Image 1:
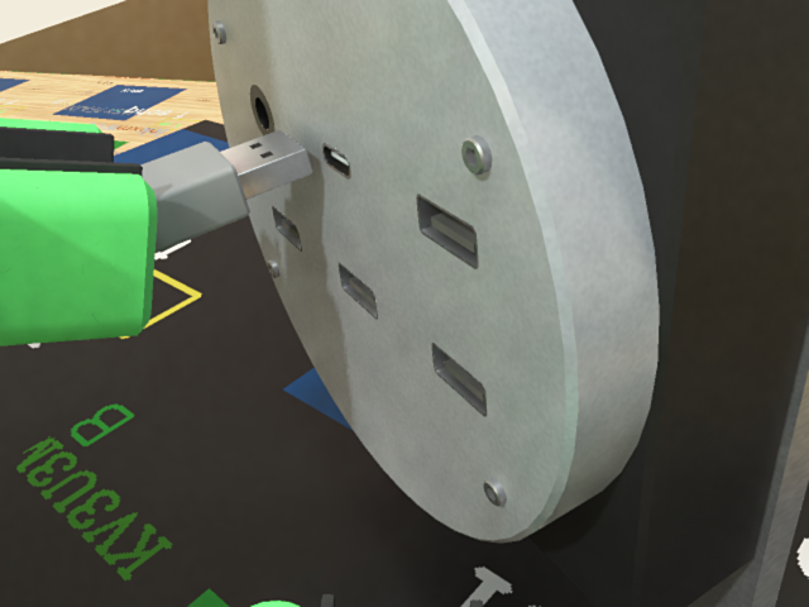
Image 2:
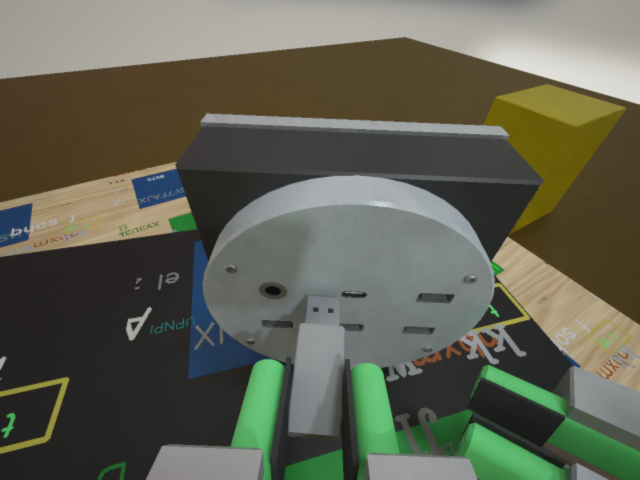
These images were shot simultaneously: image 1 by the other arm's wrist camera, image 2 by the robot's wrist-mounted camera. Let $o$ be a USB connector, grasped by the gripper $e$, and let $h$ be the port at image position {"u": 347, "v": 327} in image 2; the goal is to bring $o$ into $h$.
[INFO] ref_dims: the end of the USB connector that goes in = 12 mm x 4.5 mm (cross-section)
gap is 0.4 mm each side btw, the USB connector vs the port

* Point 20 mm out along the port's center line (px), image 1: [250, 333]
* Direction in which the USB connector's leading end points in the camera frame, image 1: [0.86, -0.41, 0.31]
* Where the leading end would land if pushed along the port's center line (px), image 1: [307, 147]
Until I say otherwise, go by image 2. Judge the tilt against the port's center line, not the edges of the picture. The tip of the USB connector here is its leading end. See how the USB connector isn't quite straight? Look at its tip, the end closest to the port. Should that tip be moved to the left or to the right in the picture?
Left
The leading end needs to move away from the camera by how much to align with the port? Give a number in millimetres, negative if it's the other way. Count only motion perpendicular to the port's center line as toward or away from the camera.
23.7
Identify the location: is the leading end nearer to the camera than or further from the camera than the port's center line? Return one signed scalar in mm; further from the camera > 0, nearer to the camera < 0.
-23.7
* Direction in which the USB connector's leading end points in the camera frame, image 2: [0.08, -0.75, 0.65]
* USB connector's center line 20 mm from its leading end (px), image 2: [320, 352]
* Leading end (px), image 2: [324, 299]
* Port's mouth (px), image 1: [357, 290]
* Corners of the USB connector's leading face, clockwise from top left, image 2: [308, 294], [340, 297], [339, 303], [308, 301]
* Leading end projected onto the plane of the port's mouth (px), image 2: [324, 294]
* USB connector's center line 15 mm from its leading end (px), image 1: [211, 183]
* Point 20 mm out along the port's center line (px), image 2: [349, 374]
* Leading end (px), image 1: [296, 150]
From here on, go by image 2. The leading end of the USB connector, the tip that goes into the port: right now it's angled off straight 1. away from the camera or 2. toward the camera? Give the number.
2
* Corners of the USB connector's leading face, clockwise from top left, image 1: [280, 128], [306, 148], [313, 173], [287, 153]
